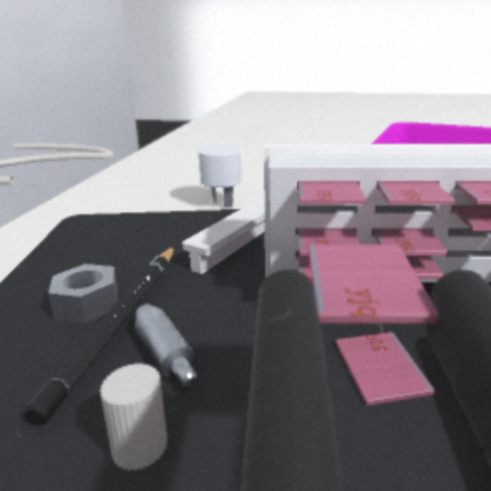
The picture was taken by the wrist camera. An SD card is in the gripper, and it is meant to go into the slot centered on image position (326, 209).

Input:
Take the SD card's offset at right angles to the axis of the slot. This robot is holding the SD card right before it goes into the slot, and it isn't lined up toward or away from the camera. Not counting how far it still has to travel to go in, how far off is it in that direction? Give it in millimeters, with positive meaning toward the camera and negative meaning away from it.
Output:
+12.9 mm
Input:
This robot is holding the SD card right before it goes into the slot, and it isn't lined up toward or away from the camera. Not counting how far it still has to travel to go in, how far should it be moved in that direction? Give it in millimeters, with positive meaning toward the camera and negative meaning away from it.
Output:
-12.9 mm
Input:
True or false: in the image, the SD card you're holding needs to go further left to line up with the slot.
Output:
True
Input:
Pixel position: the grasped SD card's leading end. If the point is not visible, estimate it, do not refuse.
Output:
(353, 248)
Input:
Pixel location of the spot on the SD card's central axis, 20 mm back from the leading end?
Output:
(367, 287)
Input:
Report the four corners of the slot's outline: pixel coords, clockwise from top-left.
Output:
(296, 205), (357, 205), (357, 213), (296, 213)
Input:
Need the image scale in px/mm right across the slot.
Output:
2.4
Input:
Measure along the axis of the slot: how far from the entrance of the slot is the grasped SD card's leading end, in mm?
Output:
64.1 mm
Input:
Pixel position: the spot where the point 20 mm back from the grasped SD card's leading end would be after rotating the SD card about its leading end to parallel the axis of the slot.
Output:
(367, 287)
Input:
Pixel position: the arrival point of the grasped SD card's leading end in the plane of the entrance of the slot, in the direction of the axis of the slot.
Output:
(329, 177)
